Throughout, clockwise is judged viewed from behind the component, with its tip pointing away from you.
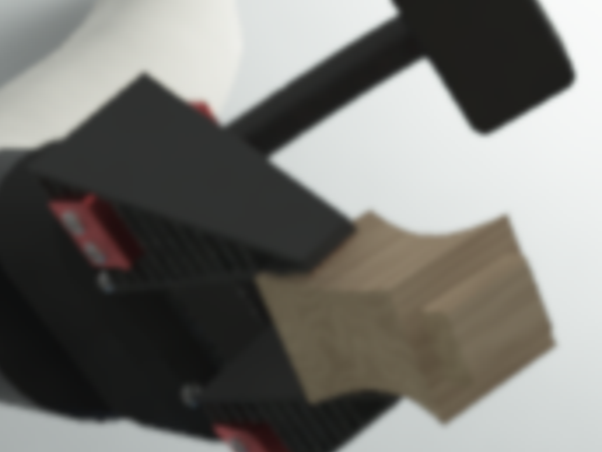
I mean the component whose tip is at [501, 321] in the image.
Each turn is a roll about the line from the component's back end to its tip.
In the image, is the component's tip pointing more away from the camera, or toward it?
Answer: Toward
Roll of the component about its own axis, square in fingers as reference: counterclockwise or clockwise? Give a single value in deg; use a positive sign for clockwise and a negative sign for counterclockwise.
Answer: -11
